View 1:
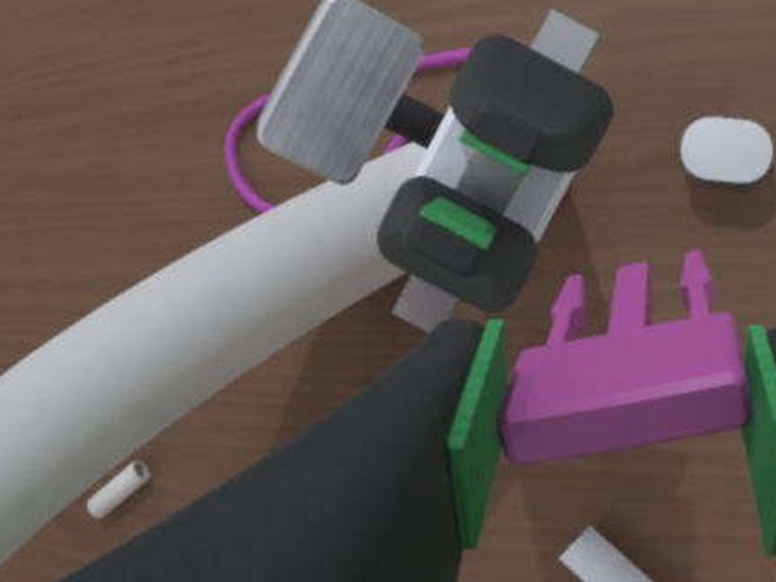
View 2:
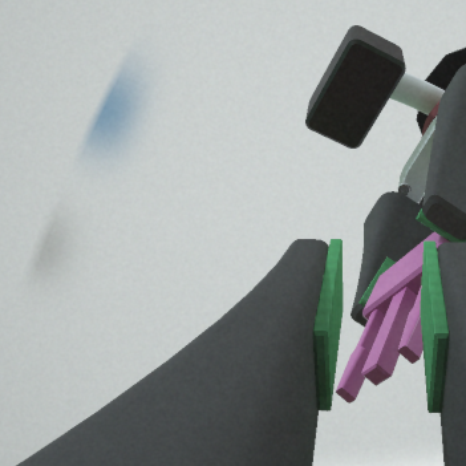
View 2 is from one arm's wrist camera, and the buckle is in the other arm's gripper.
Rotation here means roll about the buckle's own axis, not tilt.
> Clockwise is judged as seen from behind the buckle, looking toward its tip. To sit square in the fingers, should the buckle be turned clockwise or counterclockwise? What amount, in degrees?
14° clockwise
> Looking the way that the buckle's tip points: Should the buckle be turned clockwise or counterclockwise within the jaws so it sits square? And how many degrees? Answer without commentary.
14° clockwise
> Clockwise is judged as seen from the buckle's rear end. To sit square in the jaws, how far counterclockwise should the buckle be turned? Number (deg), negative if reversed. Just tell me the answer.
-14
